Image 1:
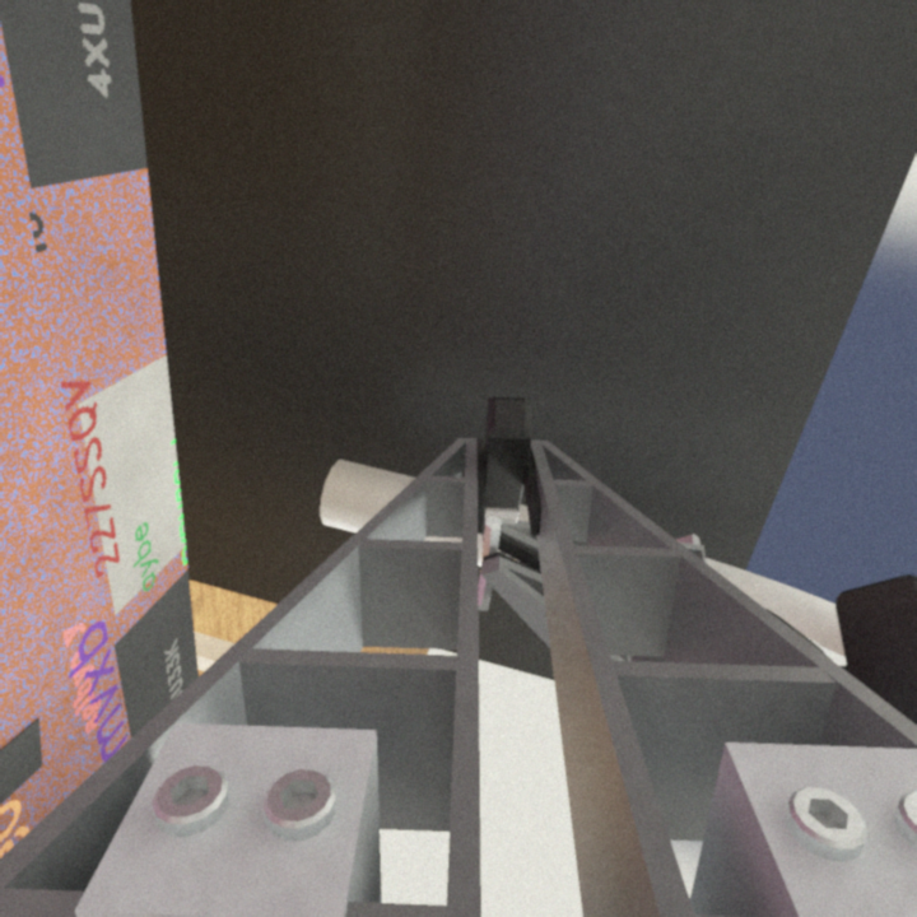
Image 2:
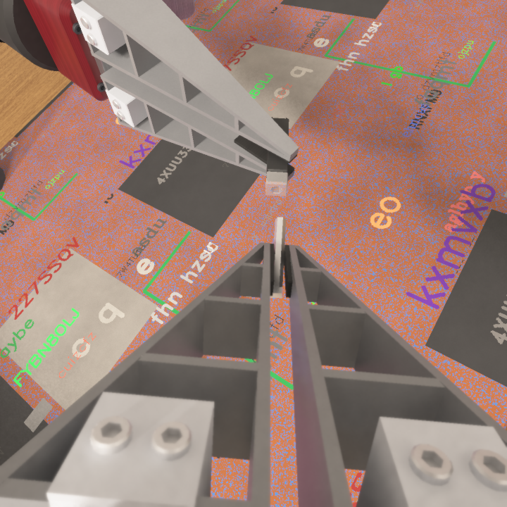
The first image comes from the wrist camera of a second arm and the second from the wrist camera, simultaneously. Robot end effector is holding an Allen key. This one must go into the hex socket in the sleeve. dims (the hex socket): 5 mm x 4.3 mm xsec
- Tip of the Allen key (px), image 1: [493, 521]
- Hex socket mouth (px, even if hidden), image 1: [499, 505]
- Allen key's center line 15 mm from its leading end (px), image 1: [490, 546]
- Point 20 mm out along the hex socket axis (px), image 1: [495, 539]
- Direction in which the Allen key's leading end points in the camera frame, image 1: [0.00, -0.52, -0.85]
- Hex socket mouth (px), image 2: [276, 190]
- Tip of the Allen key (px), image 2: [280, 219]
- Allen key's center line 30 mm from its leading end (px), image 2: [276, 286]
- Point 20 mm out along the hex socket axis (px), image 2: [275, 230]
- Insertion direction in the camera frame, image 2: [0.05, -0.90, 0.44]
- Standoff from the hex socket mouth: 14 mm
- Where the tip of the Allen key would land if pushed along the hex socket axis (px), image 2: [281, 191]
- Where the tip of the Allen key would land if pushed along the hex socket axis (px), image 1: [495, 496]
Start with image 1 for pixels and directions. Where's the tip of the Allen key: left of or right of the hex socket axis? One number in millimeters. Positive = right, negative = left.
-1
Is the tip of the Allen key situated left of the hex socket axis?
Yes
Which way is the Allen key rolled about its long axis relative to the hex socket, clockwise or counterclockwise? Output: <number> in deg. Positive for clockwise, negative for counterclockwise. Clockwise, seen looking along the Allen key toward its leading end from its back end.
-10
